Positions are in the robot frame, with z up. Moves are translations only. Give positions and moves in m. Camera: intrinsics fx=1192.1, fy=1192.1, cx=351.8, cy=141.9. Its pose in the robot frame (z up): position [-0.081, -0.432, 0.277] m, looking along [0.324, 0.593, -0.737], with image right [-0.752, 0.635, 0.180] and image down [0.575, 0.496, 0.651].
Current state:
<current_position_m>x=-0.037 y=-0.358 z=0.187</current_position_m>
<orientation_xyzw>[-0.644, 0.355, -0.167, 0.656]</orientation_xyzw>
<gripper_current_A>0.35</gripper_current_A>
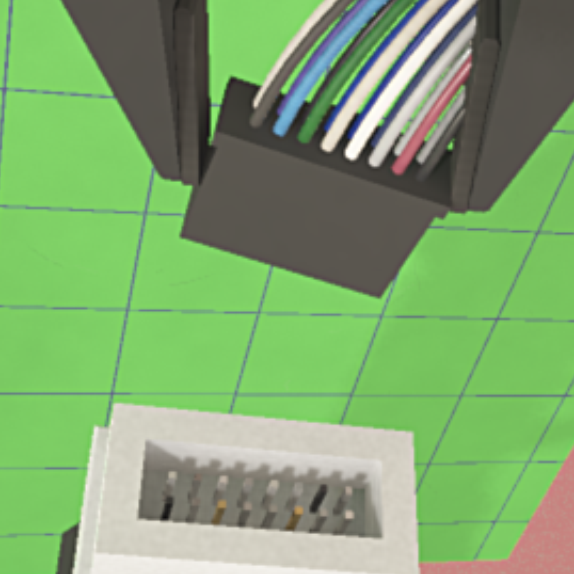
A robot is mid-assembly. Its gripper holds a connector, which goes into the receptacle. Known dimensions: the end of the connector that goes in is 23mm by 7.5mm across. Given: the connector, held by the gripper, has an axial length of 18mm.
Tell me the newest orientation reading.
[-0.644, 0.355, -0.167, 0.656]
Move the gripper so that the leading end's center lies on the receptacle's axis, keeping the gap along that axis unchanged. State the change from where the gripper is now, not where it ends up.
x=0.007 y=0.000 z=0.027
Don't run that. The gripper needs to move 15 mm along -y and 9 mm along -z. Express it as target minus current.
x=0.000 y=-0.015 z=-0.009
